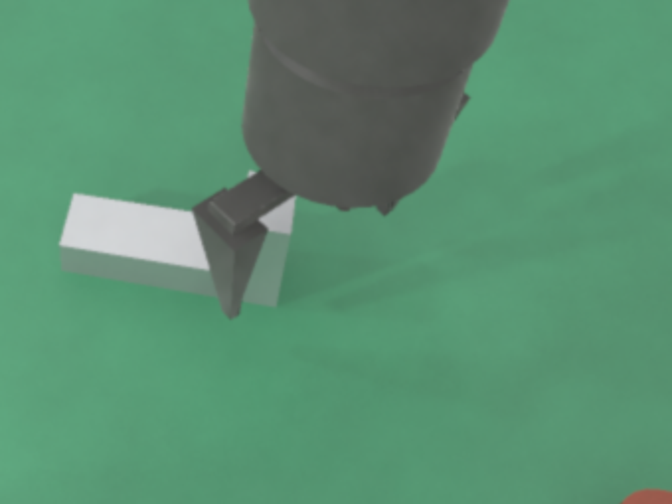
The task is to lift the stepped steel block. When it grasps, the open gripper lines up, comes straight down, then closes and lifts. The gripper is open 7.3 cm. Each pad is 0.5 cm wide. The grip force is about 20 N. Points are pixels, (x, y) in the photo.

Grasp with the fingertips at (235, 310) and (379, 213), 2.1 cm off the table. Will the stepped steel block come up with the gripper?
No.
